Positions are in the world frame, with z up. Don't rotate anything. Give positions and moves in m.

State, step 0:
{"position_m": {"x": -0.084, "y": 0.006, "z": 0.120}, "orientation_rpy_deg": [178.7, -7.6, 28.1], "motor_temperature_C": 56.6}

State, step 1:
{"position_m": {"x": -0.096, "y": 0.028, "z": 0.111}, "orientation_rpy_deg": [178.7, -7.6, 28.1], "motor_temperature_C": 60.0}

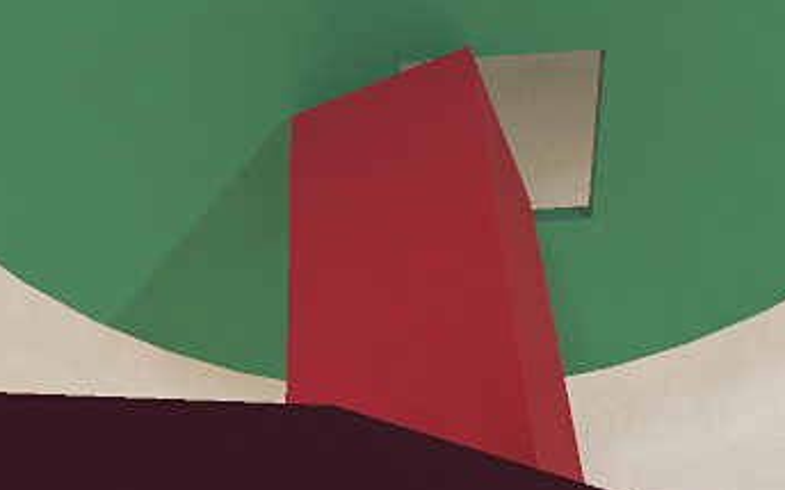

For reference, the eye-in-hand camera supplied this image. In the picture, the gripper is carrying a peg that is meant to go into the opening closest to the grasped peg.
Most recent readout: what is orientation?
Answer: [178.7, -7.6, 28.1]
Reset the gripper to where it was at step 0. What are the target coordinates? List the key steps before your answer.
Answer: Now at {"x": -0.096, "y": 0.028, "z": 0.111}
Move by {"x": 0.012, "y": -0.022, "z": 0.009}
x: -0.096 + 0.012 = -0.084
y: 0.028 - 0.022 = 0.006
z: 0.111 + 0.009 = 0.120
So: {"x": -0.084, "y": 0.006, "z": 0.120}
